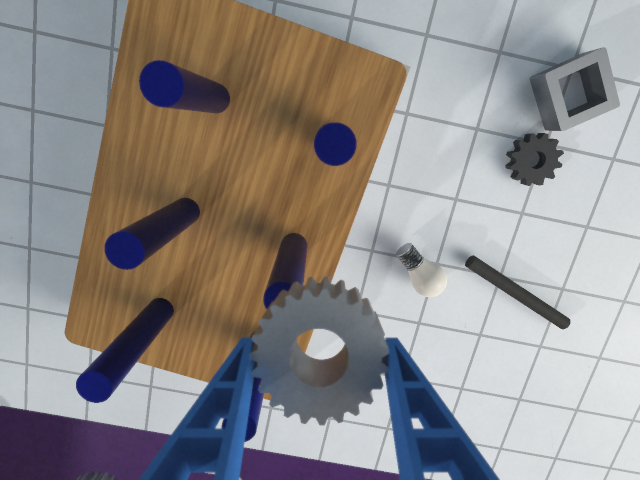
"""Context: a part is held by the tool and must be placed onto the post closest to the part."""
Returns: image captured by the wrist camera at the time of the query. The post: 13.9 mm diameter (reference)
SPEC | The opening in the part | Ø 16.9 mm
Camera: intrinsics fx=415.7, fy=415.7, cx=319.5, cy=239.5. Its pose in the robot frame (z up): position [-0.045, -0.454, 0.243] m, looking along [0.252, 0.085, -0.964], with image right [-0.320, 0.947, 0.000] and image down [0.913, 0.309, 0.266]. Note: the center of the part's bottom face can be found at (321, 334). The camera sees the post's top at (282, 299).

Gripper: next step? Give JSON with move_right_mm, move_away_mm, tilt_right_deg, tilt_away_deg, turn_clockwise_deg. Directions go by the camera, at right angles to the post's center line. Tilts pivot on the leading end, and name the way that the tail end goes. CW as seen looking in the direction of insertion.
{"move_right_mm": -14.5, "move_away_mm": -5.4, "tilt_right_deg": 3, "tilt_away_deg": 11, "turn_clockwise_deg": 0}
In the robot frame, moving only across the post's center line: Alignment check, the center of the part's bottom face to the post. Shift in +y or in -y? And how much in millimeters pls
15.3 mm -y
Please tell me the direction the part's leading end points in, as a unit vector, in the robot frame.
[0.17, 0.09, -0.98]
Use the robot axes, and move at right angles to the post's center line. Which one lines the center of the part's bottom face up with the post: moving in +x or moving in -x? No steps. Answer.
-x
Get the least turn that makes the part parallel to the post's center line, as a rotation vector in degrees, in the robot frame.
[-5, 10, 0]
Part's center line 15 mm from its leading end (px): (319, 350)
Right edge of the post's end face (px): (301, 301)
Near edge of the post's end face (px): (284, 282)
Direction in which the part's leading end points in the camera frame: [0.03, -0.08, 1.00]
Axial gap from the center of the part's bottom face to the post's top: 13.0 mm
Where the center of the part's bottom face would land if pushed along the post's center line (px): (321, 317)
